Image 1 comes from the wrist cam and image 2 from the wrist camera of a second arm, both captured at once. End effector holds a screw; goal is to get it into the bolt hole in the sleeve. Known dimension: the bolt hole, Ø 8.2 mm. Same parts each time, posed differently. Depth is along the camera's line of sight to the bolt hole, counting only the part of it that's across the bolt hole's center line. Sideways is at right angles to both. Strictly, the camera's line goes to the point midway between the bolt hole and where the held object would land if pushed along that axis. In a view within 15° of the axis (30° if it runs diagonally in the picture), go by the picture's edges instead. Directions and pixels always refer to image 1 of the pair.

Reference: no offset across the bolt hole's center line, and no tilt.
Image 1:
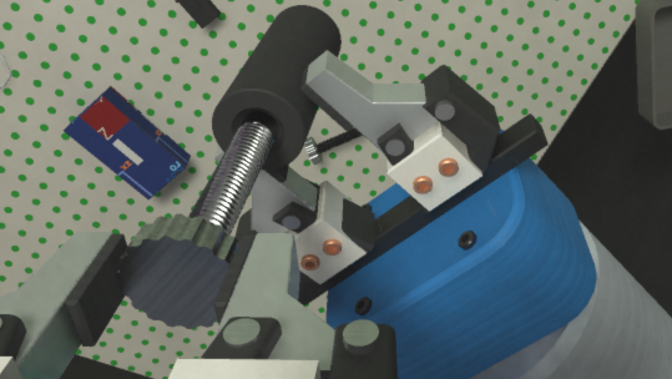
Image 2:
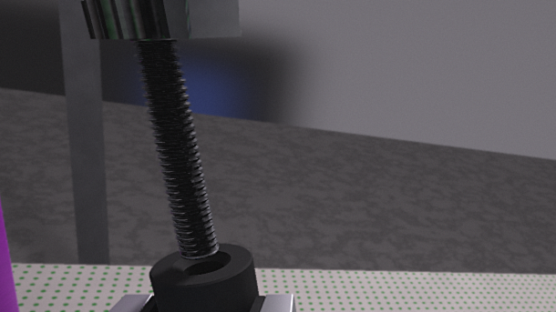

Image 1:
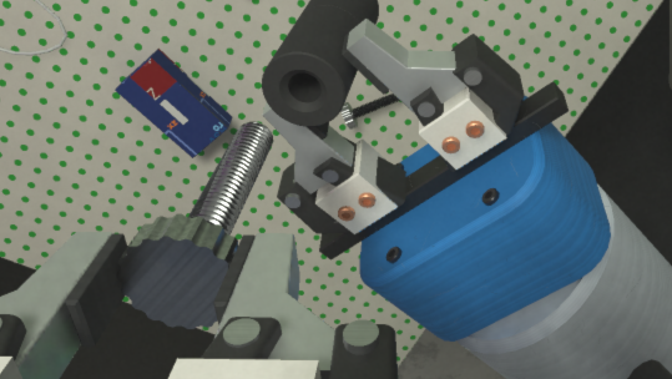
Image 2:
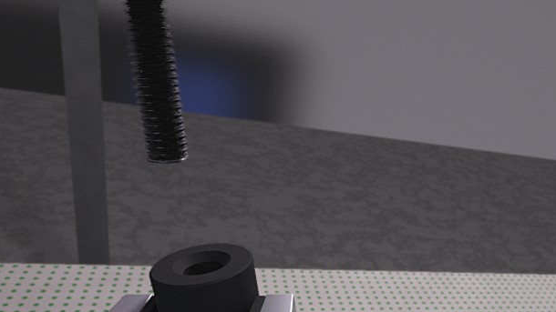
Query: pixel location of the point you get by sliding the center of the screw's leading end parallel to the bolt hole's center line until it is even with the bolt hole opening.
[282, 90]
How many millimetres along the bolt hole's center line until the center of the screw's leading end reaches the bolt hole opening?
21 mm

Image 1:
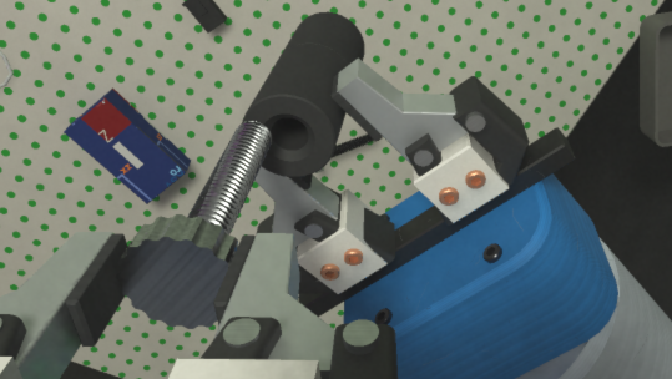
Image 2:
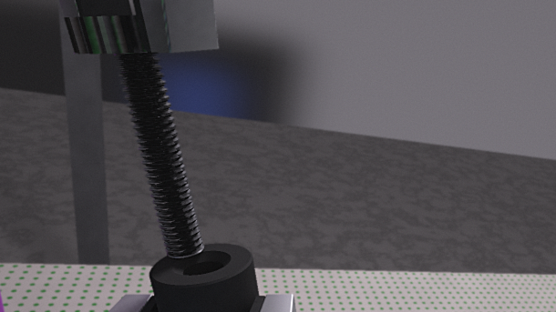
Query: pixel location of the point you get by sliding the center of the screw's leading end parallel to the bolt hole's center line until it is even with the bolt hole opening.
[254, 135]
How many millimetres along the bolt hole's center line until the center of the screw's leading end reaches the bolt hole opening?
0 mm

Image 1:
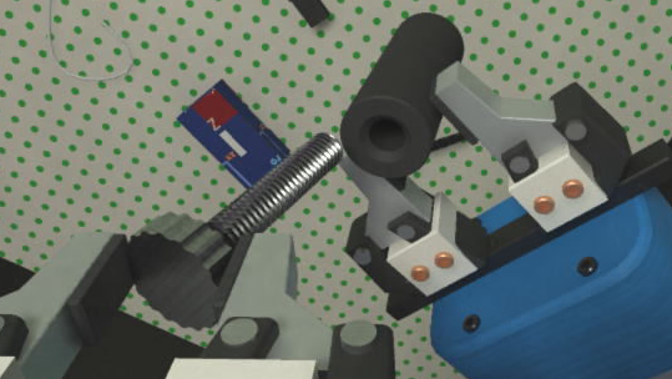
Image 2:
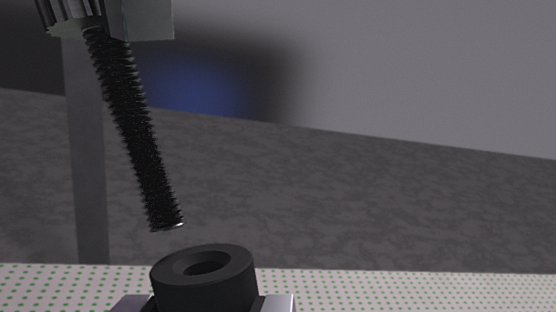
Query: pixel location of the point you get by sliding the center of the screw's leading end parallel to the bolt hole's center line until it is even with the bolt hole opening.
[335, 136]
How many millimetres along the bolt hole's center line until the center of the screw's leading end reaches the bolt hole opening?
5 mm
